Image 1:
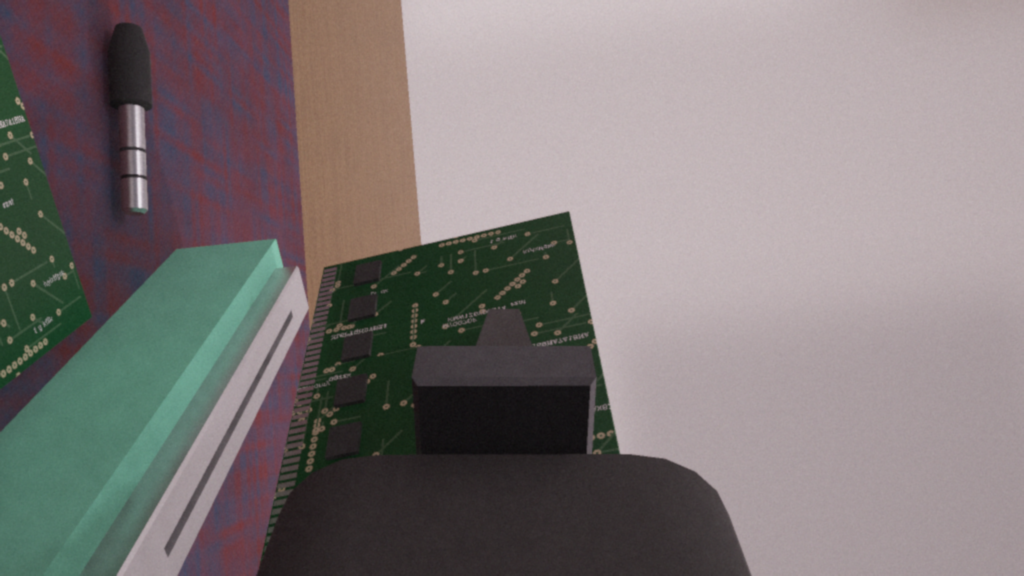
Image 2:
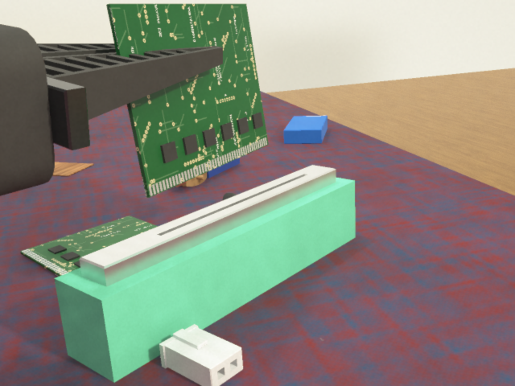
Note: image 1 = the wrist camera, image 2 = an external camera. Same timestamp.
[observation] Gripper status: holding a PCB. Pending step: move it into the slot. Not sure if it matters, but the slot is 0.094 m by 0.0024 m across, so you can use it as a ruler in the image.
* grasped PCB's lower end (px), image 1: (297, 395)
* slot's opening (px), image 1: (243, 405)
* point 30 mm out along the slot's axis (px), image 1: (369, 393)
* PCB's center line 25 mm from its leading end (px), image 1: (405, 372)
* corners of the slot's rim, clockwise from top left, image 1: (289, 312), (291, 319), (171, 551), (167, 541)
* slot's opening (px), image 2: (242, 200)
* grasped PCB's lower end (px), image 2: (216, 167)
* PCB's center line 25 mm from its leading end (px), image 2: (206, 108)
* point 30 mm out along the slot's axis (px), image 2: (237, 133)
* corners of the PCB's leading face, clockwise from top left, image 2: (150, 196), (263, 146), (266, 145), (153, 195)
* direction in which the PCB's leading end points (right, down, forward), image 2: [0.16, 0.96, 0.22]
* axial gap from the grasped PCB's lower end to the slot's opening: 16 mm
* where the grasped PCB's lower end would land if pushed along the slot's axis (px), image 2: (219, 203)
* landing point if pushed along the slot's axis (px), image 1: (226, 402)

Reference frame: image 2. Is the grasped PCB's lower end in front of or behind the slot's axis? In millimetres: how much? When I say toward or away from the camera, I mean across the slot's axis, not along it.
in front, 1 mm

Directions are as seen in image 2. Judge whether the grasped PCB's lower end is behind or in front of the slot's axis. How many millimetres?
in front, 1 mm

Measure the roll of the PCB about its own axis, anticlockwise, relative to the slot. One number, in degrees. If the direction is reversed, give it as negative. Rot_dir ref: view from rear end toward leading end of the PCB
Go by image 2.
13

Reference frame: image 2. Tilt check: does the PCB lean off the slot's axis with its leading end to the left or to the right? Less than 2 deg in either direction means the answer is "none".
right

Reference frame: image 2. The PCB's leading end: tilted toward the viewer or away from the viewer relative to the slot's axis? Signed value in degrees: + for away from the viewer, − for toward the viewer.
-5

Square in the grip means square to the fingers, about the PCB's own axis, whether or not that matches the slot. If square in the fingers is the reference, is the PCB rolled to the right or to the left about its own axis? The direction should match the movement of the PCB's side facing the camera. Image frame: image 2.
right

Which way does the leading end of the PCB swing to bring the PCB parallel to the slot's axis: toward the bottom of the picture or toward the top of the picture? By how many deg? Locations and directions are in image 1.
up, 6 deg

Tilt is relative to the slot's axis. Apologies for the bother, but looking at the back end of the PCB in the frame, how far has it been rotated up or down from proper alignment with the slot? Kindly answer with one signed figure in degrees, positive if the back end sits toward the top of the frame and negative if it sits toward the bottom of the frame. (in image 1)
+6°
